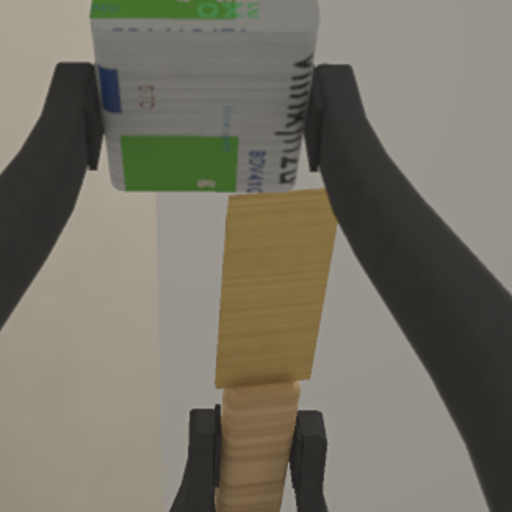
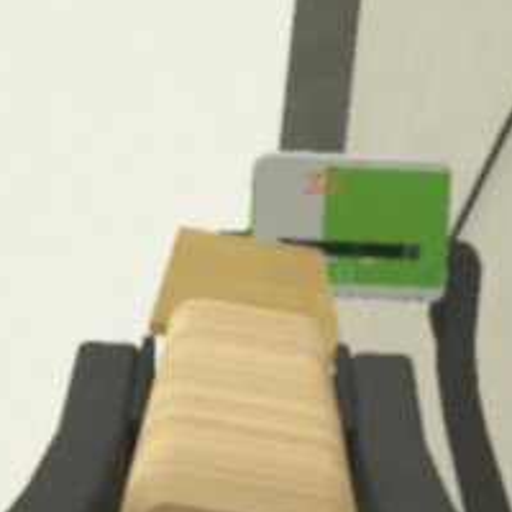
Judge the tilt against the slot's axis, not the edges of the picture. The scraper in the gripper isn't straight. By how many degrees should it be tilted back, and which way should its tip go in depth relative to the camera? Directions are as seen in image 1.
11.1°, tip toward the camera
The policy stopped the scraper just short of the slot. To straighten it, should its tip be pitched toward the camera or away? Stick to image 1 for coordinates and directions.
Its tip should be pitched toward the camera.
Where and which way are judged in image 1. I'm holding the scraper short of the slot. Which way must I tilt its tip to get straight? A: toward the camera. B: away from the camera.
A
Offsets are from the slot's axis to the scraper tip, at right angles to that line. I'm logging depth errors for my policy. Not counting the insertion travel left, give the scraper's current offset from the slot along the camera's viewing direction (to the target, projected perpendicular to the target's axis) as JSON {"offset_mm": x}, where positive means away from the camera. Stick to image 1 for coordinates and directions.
{"offset_mm": 2.3}
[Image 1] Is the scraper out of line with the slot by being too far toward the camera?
No
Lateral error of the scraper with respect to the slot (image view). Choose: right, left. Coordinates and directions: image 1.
Right
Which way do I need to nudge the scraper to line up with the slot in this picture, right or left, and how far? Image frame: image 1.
Left, 17.5 mm
